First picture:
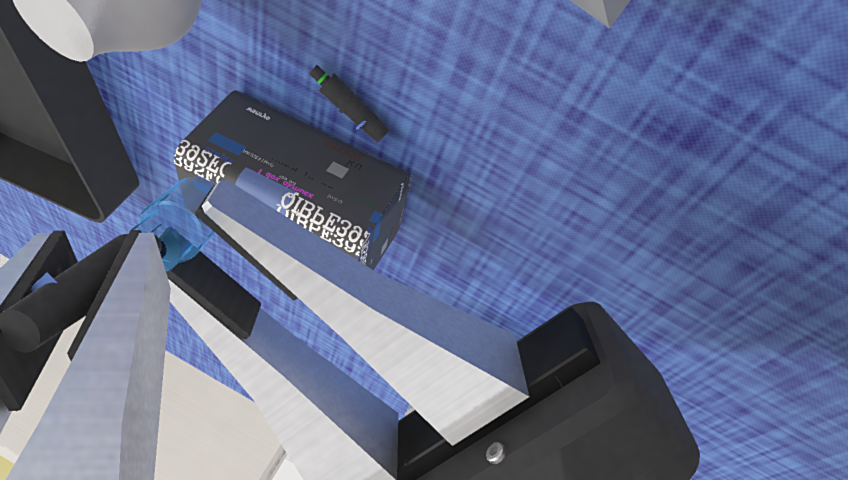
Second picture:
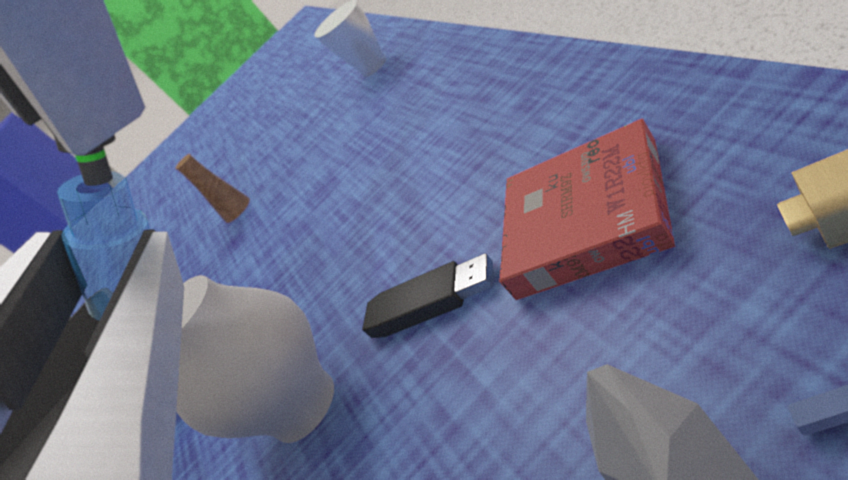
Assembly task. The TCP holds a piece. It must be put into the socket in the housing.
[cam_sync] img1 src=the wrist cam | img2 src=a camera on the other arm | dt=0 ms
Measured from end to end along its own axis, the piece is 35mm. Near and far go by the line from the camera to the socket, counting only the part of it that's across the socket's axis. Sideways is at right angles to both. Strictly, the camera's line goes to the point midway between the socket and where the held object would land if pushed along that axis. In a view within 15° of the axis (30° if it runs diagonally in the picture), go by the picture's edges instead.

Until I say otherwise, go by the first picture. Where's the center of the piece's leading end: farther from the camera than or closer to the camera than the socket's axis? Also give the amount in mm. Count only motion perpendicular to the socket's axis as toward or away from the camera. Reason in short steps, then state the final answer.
The first picture: tip at (151, 243), socket at (153, 248)
The second picture: tip at (99, 181), socket at (92, 185)
Let g be the gap along the axis, d the offset away from the first picture's camera, and s the offset downward in the first picture
s ≈ -0.9 mm
In the first picture it looks -0.4 mm out along the axis: 0.56 g + 0.83 d = -0.4
In the second picture it looks 0.5 mm out along the axis: 0.9 g + 0.2 d - 0.38 s = 0.5
Solving: g = 0.3 mm, d = -0.7 mm
Final answer: 0.7 mm closer
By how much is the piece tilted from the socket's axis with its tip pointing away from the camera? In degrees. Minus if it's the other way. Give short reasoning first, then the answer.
If it were straight, the piece would be seen about 34° from end-on
It's seen about 38° from end-on
Its back end leans 38 - 34 = 4° farther from the camera, so its tip points closer to the camera
Final answer: -4
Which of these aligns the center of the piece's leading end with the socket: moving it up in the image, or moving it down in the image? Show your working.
Tip at (151, 243), socket at (153, 248)
Gap along the axis ≈ 0.4 mm
Pushed straight in, it lands at (152, 242)
Its miss has a component of 4.8 px up in the image
Scale that way ≈ 5.42 px/mm
Offset = 4.8 / 5.42 = 0.9 mm
Final answer: Down
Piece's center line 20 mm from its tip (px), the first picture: (84, 287)
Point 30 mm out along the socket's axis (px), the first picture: (67, 328)
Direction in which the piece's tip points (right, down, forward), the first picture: [0.17, -0.35, 0.92]
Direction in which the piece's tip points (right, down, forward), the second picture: [0.07, 0.89, 0.46]
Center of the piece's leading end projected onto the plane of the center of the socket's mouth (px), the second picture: (99, 183)
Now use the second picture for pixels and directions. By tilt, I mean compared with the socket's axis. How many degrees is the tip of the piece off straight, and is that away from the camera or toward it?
7°, toward the camera
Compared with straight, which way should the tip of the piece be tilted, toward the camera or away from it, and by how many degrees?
Away from the camera, 7°
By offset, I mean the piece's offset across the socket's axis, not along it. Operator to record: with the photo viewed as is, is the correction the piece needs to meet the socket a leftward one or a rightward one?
Leftward
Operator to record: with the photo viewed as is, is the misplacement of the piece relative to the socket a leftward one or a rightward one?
Rightward
